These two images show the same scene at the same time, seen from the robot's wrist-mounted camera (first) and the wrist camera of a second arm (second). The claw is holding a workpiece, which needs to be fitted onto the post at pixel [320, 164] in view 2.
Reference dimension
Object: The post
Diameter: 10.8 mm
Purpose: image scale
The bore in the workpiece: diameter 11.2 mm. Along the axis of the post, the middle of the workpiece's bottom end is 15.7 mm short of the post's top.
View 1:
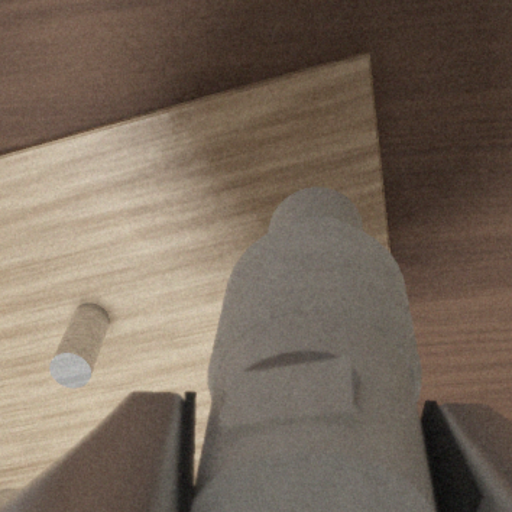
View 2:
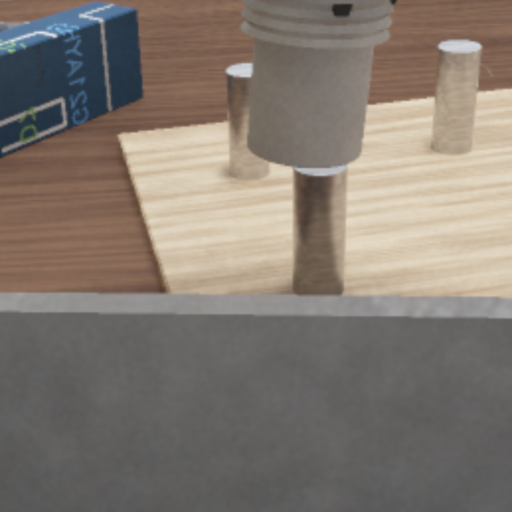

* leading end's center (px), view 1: (315, 233)
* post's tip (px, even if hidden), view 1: (283, 325)
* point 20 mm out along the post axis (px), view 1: (286, 368)
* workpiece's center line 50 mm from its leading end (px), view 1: (312, 383)
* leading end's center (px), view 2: (303, 148)
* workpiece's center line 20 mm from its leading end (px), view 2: (314, 27)
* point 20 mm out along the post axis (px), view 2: (321, 66)
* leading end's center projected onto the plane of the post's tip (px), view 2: (303, 233)
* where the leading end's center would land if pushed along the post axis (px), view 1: (309, 207)
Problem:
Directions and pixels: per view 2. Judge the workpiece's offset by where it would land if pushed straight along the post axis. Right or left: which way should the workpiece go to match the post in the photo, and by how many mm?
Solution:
Right, 3.0 mm
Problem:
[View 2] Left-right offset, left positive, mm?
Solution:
3.0 mm
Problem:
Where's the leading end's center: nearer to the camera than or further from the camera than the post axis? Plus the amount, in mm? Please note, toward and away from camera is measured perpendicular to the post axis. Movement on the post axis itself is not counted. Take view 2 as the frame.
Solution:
nearer, 29.1 mm
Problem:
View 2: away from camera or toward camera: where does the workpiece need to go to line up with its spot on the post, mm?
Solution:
away from camera, 29.1 mm
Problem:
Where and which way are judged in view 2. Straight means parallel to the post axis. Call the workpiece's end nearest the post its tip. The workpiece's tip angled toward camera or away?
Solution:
toward
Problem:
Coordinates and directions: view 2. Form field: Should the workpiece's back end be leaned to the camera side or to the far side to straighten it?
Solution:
The back end should be leaned 3.6° to the camera side.
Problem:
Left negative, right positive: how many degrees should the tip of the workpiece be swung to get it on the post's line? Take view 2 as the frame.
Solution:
4.6°
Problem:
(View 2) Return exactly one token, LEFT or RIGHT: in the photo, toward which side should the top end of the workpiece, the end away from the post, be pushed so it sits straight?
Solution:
LEFT
